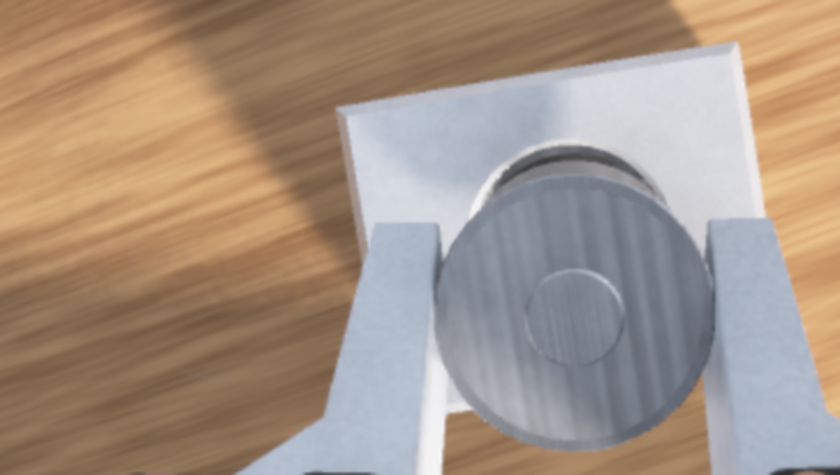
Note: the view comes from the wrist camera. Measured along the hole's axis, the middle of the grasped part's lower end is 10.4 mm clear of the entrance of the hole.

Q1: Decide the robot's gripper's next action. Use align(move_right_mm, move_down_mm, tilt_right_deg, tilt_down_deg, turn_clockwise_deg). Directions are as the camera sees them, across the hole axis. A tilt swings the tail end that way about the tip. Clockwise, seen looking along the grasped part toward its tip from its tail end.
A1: align(-0.4, 0.0, 0, 0, 0)
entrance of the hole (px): [570, 243]
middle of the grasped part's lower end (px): [573, 252]
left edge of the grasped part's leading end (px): [474, 252]
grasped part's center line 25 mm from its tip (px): [574, 279]
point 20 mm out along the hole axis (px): [570, 261]
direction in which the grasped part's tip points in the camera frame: [0.02, -0.07, 1.00]
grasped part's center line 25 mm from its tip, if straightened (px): [574, 278]
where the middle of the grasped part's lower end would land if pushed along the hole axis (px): [573, 244]
